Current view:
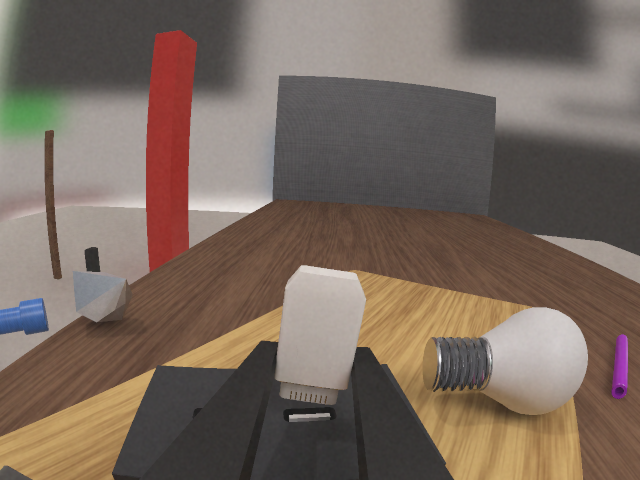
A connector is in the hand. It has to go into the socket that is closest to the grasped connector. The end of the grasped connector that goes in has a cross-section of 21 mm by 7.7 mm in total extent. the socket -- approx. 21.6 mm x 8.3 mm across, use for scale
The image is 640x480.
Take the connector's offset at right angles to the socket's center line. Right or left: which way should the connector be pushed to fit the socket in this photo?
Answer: It should be pushed to the right.

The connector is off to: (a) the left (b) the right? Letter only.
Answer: a

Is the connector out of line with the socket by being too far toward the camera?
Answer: Yes

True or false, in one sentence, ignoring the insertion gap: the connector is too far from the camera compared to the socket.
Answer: False, it is not too far from the camera.

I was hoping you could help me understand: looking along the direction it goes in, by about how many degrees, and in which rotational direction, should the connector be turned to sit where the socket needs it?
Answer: 10° counterclockwise

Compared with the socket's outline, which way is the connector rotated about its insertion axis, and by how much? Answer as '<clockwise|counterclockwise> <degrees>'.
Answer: clockwise 10

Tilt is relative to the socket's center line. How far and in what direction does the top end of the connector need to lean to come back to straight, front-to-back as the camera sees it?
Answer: 3° toward the camera

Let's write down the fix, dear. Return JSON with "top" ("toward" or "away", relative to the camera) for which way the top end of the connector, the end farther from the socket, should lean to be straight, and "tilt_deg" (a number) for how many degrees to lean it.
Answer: {"top": "toward", "tilt_deg": 3}

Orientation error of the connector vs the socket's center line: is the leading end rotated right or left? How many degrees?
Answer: Left, 5°

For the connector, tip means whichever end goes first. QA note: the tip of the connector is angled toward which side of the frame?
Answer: Left

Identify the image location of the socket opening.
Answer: (309, 414)

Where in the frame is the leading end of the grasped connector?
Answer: (308, 396)

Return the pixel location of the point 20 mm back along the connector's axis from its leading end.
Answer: (315, 350)

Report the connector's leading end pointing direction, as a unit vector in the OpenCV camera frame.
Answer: [-0.15, 0.97, 0.18]

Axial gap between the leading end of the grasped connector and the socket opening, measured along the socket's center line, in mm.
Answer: 14.9 mm

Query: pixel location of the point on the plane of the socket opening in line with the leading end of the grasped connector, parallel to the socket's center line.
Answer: (306, 424)

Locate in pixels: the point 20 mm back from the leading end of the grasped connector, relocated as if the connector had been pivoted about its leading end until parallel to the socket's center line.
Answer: (310, 351)

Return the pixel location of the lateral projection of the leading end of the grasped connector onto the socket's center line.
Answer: (311, 386)
